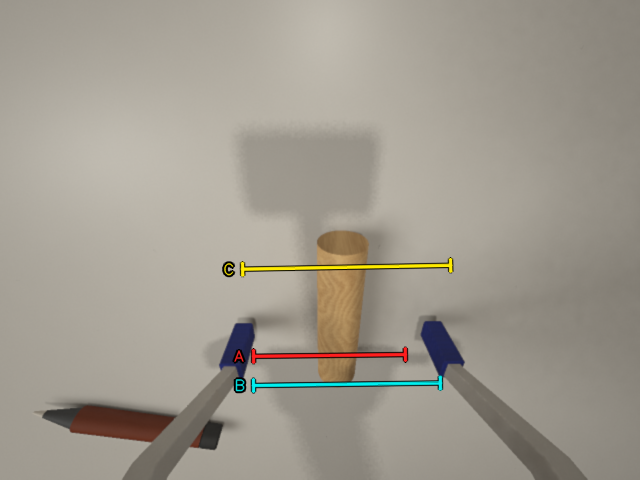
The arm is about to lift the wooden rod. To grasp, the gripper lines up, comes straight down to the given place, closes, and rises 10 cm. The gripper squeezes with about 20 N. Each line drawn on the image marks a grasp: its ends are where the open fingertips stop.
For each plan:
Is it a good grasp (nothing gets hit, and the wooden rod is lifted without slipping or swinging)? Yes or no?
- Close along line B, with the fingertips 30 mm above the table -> No
